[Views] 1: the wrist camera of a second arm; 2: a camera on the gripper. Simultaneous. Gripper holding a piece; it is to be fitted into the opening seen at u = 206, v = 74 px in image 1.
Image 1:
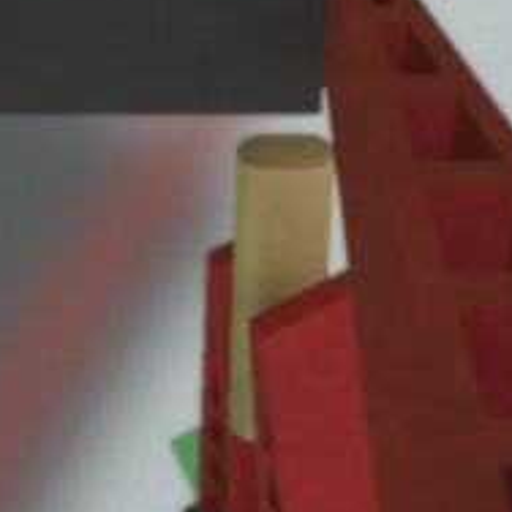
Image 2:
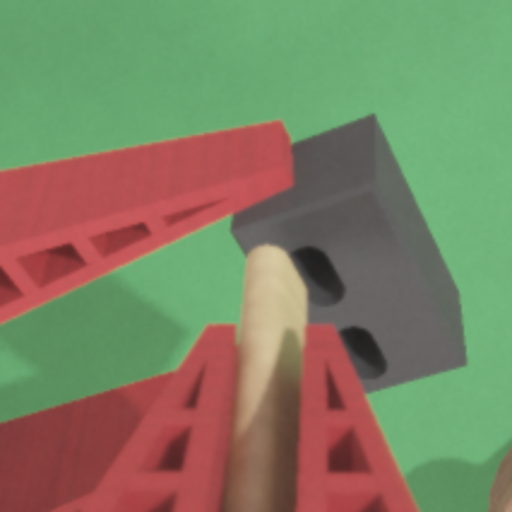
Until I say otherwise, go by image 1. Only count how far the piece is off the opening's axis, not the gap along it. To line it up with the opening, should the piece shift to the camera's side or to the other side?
the other side
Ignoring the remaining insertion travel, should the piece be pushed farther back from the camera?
Yes.
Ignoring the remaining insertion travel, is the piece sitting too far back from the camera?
No.
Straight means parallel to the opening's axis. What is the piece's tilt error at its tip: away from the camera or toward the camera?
The tip is off by 2° toward the camera.
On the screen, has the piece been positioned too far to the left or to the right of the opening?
It has been positioned too far to the right.
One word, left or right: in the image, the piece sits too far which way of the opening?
right
